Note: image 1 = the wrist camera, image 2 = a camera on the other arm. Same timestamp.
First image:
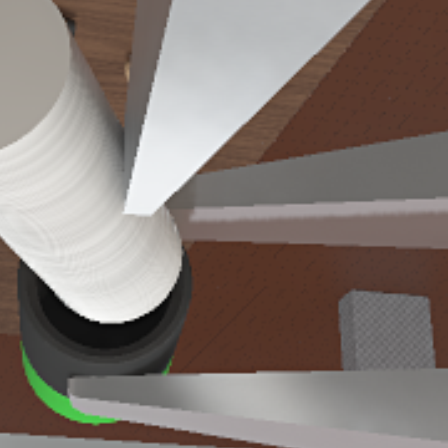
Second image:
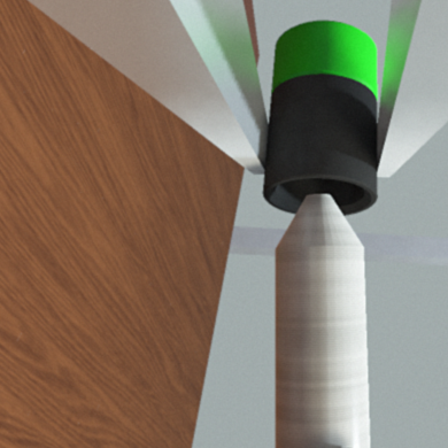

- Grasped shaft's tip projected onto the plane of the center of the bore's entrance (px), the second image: [318, 192]

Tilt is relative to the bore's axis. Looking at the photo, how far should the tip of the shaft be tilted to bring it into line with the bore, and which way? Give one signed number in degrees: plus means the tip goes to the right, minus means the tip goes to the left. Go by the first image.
-14°

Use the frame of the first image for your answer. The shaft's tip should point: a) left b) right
a
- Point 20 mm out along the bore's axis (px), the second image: [317, 278]
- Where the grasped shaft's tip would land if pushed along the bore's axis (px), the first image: [130, 278]
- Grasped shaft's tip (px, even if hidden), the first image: [130, 276]

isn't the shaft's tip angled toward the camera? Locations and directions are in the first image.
no

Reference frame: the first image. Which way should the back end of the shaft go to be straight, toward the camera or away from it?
Away from the camera, by 5°.
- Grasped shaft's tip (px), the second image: [318, 195]
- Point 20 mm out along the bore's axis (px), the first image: [110, 238]
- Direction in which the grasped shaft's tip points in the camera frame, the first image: [0.20, 0.36, 0.91]
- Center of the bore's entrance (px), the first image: [105, 279]

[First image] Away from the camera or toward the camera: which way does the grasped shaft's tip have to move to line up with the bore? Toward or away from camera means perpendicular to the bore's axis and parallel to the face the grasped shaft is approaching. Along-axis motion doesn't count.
Toward

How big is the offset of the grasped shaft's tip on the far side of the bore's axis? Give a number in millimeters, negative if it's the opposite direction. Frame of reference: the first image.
0.8
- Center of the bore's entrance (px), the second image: [320, 198]
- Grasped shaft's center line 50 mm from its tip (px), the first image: [56, 175]
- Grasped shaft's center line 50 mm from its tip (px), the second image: [322, 417]

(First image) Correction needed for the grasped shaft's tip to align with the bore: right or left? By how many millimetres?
Left, 4.0 mm
